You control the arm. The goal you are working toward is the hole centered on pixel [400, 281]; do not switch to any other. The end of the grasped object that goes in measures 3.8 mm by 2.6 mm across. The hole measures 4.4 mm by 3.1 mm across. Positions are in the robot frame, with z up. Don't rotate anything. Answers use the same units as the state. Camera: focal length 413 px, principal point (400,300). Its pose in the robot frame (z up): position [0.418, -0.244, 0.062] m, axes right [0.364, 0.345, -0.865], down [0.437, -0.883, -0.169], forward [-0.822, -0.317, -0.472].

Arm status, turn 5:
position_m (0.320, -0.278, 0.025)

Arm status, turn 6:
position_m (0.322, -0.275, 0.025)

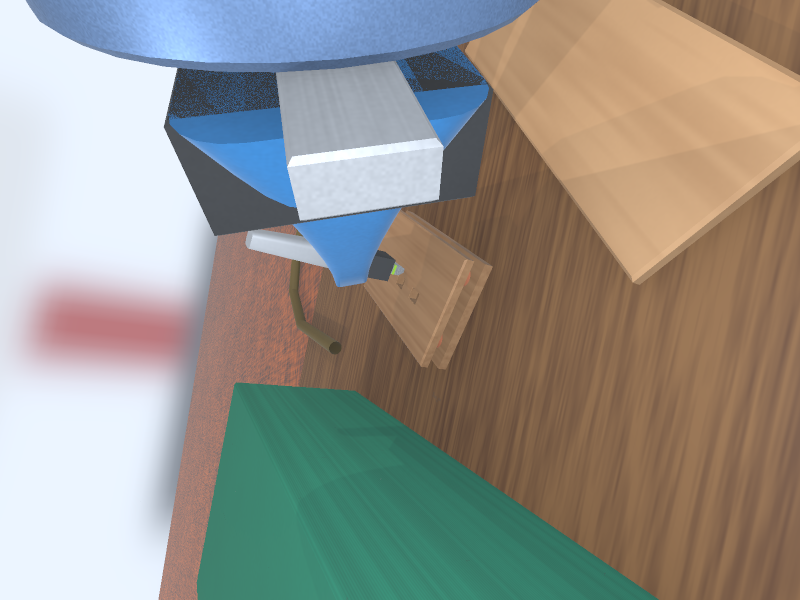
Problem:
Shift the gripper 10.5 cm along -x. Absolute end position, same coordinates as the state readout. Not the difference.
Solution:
(0.217, -0.275, 0.025)

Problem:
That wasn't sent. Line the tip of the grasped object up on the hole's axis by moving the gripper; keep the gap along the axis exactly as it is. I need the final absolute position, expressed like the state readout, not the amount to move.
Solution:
(0.322, -0.278, 0.025)
